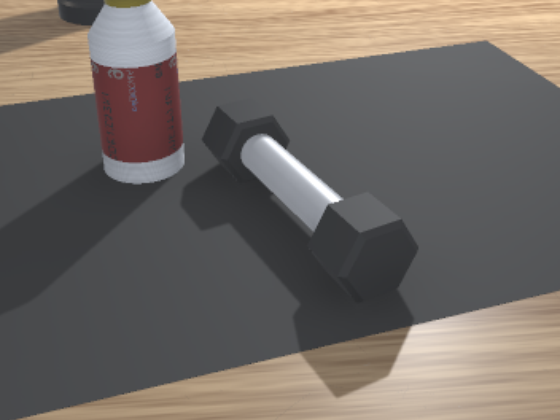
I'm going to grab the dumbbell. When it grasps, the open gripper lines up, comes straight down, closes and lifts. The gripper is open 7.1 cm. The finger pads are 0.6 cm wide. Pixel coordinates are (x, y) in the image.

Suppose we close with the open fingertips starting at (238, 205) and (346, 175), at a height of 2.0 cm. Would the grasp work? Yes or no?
Yes
